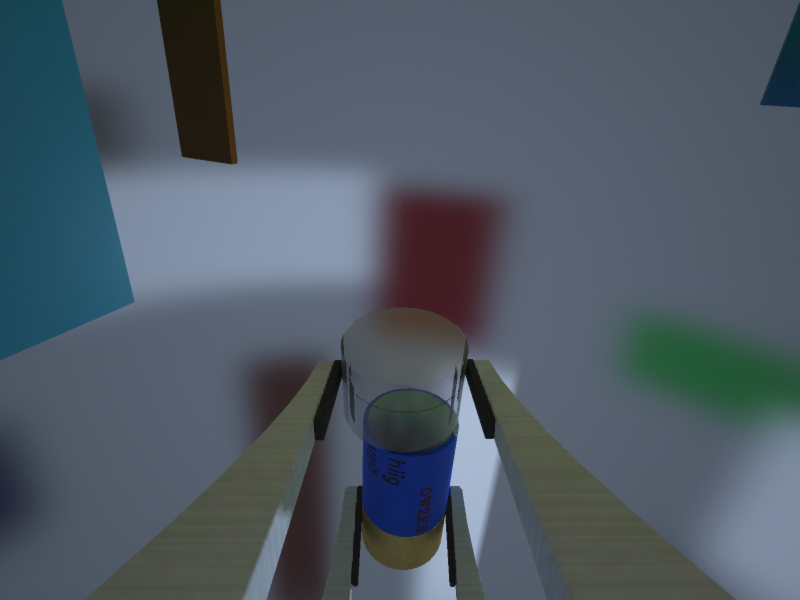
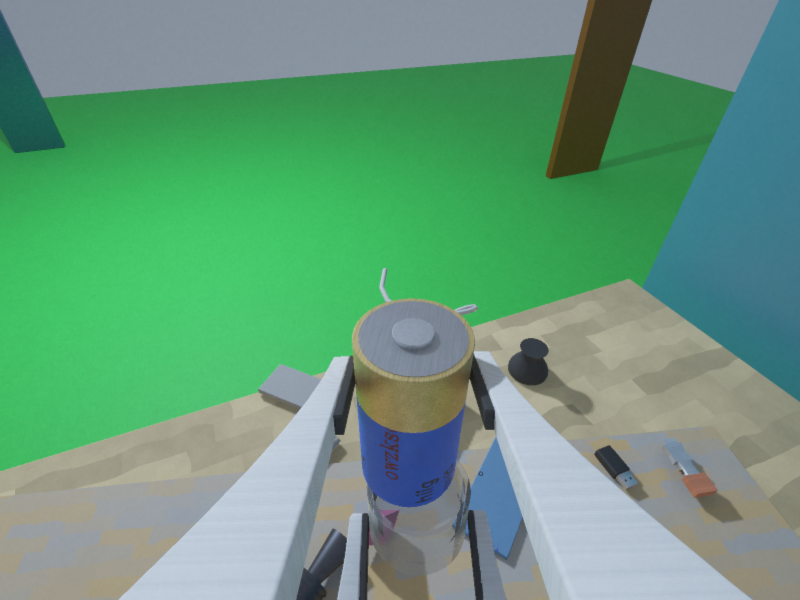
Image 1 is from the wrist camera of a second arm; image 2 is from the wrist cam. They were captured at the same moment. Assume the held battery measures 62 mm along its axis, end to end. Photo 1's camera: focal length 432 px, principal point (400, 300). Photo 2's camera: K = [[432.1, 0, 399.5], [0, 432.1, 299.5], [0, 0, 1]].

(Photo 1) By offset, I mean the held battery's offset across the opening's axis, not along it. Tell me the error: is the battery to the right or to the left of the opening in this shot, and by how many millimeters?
To the right, 3 millimeters
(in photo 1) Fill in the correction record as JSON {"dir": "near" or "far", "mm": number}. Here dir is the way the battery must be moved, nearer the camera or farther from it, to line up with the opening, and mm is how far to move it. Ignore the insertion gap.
{"dir": "near", "mm": 3}
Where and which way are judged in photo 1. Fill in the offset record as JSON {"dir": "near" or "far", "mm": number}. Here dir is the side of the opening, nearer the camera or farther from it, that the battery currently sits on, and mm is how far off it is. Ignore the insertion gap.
{"dir": "far", "mm": 3}
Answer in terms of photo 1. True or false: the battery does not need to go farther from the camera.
True
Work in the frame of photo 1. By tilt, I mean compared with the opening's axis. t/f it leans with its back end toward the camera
true
